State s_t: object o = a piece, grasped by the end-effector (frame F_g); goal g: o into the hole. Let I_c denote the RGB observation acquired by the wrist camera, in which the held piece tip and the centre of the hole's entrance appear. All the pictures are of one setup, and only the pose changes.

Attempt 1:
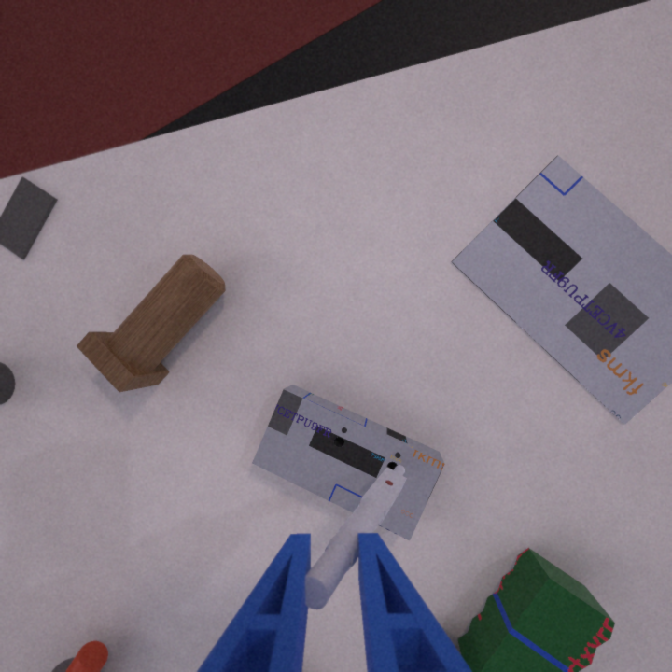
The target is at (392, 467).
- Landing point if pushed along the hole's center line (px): (399, 466)

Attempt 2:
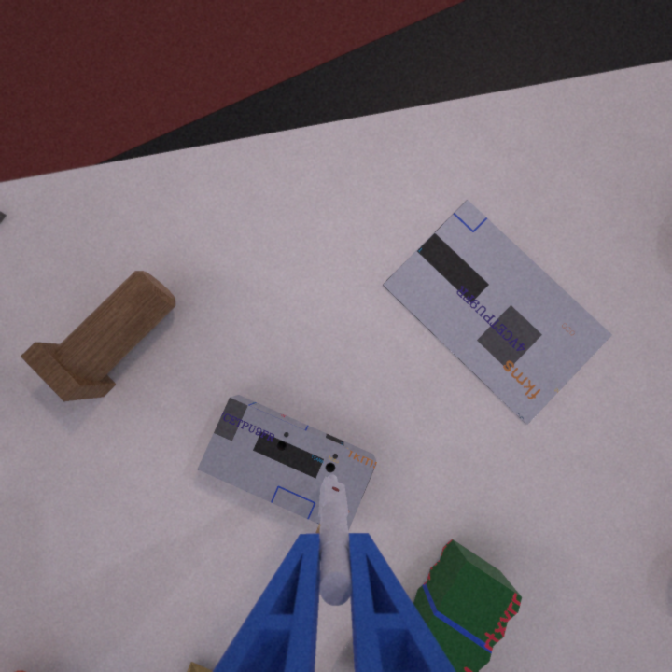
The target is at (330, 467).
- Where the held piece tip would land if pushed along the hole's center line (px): (332, 470)

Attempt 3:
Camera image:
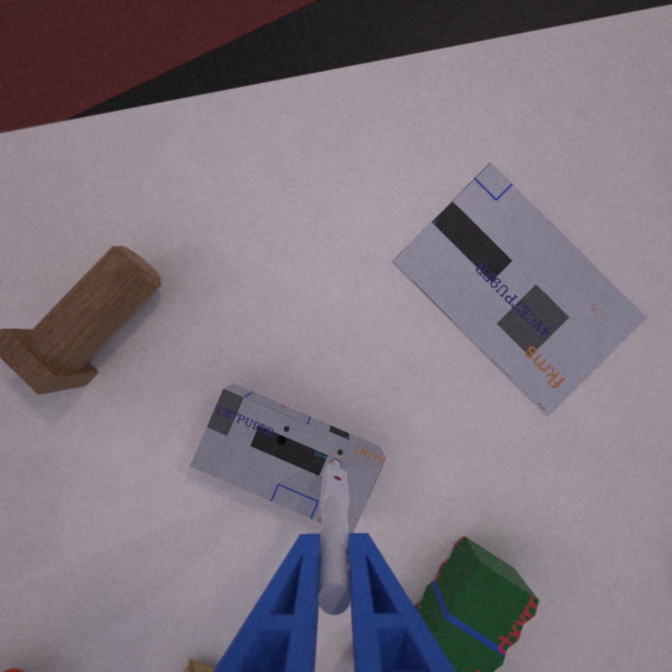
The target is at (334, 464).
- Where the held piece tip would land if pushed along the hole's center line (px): (334, 464)

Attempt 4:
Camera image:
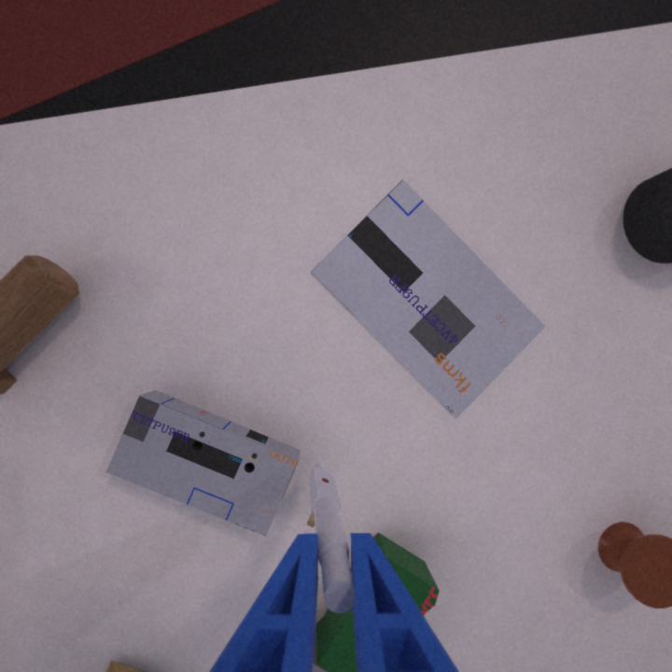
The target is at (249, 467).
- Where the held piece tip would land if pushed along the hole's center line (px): (319, 460)

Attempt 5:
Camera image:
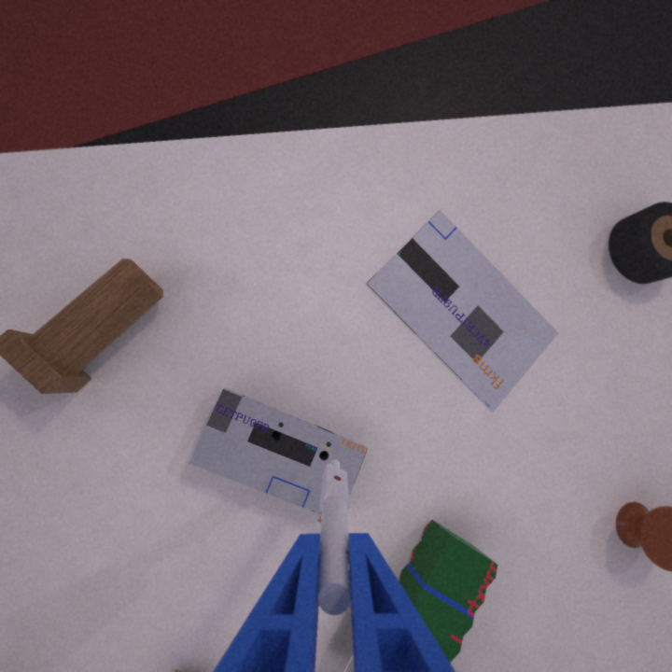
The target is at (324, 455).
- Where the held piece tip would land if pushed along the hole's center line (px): (327, 455)

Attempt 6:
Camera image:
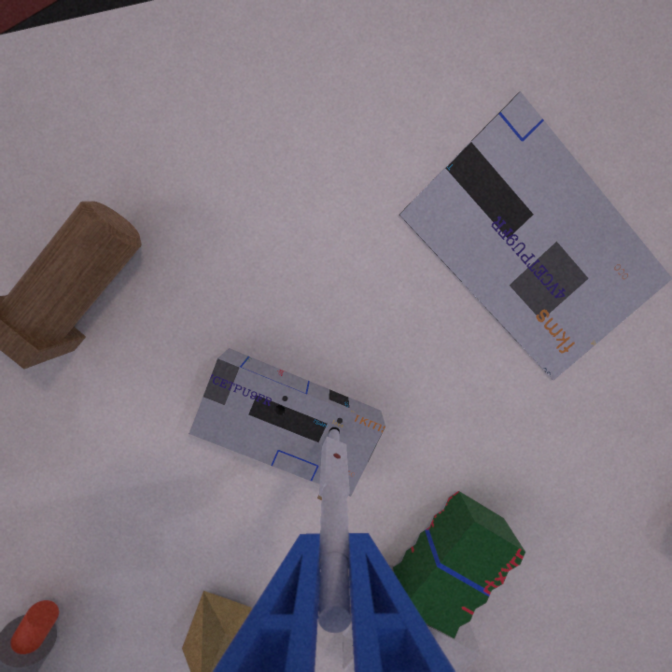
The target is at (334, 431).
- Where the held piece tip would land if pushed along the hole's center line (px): (334, 432)

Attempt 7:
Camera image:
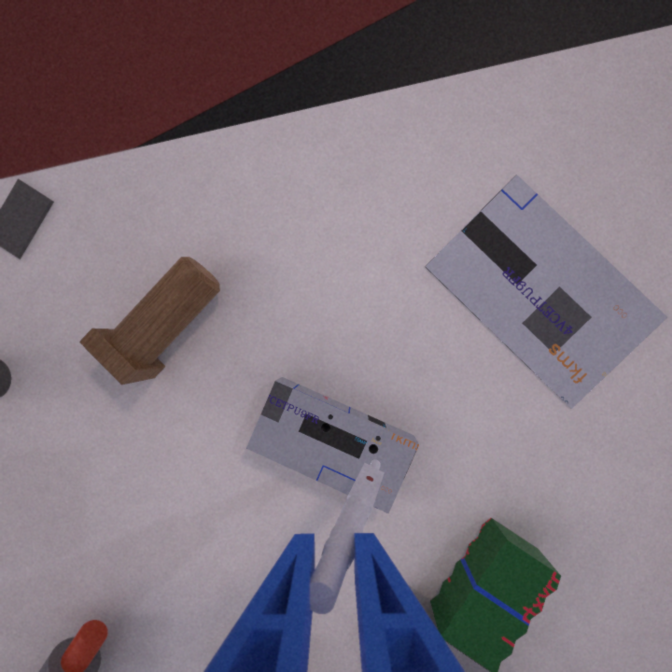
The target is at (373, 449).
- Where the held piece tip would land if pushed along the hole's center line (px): (373, 449)

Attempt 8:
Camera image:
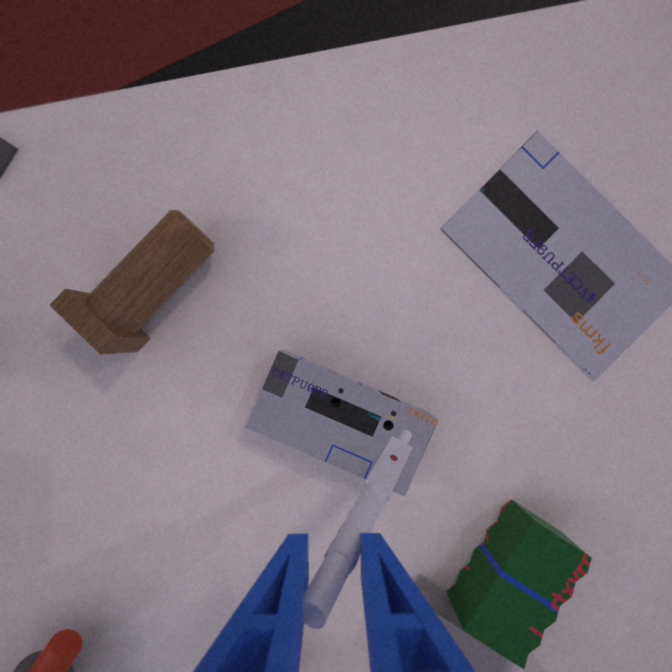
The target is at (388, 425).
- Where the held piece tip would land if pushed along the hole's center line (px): (401, 428)
